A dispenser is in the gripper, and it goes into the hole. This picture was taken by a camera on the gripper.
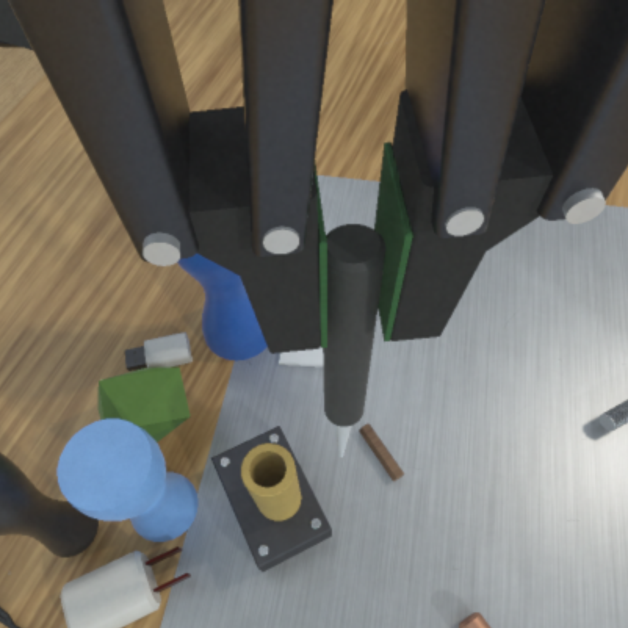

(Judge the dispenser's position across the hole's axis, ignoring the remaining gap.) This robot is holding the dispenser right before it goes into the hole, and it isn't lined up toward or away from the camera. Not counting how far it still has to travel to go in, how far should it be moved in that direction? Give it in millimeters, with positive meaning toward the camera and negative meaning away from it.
-6.1 mm
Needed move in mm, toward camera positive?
-6.1 mm
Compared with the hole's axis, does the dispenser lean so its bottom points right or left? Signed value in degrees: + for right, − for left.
0
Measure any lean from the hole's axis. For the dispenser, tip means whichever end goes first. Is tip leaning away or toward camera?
toward
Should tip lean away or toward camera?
away
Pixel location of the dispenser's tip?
(341, 455)
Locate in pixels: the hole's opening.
(267, 469)
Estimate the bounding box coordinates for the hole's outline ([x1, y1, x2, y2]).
[249, 451, 286, 487]
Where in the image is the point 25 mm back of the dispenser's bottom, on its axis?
(343, 425)
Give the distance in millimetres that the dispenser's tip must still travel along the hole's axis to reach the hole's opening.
23.1 mm
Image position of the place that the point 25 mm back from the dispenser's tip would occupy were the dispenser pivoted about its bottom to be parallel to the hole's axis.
(343, 430)
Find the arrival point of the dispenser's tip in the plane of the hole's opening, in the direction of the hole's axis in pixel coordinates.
(339, 473)
